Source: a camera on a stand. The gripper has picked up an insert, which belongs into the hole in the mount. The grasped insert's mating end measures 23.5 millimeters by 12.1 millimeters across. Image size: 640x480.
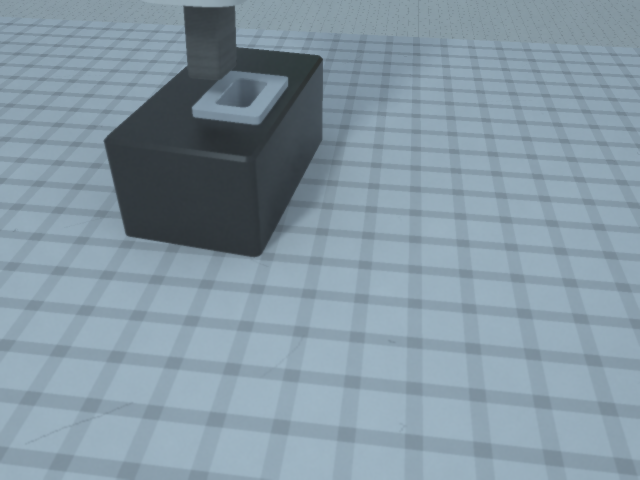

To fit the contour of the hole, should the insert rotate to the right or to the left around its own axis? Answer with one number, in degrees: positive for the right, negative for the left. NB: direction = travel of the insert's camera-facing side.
-6
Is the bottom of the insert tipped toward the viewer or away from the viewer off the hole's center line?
Toward
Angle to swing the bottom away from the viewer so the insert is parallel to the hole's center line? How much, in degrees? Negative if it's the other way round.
7
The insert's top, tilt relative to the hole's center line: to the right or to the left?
Right
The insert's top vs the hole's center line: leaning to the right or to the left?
Right
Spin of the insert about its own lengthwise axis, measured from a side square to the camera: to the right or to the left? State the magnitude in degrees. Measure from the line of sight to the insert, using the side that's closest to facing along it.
18 deg left
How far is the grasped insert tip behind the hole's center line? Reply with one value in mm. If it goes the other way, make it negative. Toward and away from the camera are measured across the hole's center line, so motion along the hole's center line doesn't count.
4
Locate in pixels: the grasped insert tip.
x=213, y=71
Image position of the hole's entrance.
x=242, y=92
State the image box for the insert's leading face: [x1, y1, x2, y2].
[188, 62, 236, 80]
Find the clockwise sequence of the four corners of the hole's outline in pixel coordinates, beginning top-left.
x=237, y=77, x=268, y=81, x=247, y=107, x=213, y=103
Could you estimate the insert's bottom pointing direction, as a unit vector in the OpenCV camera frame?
[-0.04, 0.87, 0.50]
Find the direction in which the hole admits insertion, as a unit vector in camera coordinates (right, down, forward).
[-0.01, 0.80, 0.61]
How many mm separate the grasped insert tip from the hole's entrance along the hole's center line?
7 mm
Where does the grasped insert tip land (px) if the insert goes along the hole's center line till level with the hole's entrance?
x=215, y=89
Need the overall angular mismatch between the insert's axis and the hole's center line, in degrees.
8
